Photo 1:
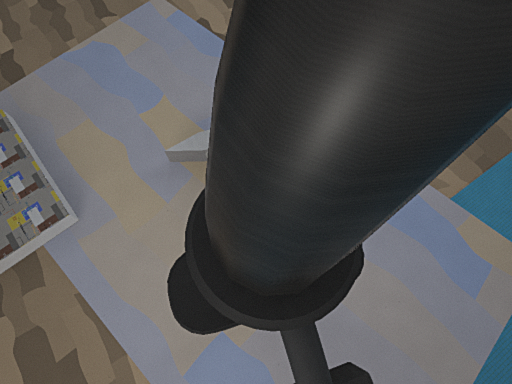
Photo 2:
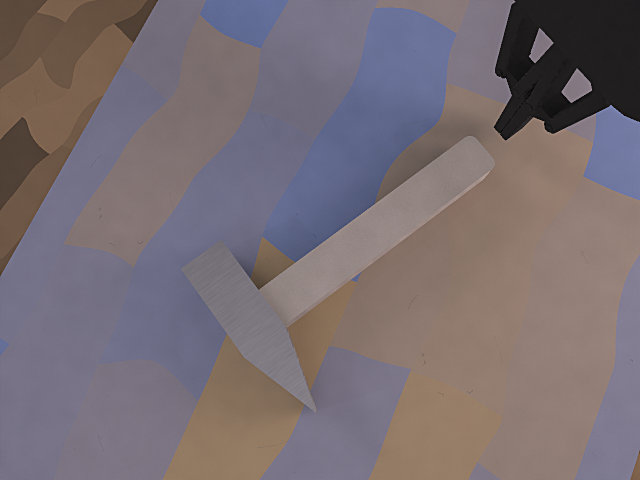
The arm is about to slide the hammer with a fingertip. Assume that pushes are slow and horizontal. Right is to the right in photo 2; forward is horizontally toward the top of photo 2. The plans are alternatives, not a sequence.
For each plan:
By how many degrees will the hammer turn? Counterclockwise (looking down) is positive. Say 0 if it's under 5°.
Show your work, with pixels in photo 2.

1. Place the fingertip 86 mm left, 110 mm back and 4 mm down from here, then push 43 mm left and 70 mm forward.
Center of mass: (260, 310)
Path: (372, 304) to (300, 190)
Looking along the push, its line passes 57 mm right of the center of mass.
Pushing on the right turns it counterclockwise.
Answer: 47

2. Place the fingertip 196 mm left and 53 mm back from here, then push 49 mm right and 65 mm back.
Center of mass: (260, 310)
Path: (188, 208) to (268, 317)
Looking along the push, its line passes 1 mm left of the center of mass.
That leaves almost no lever to turn it.
Answer: 0
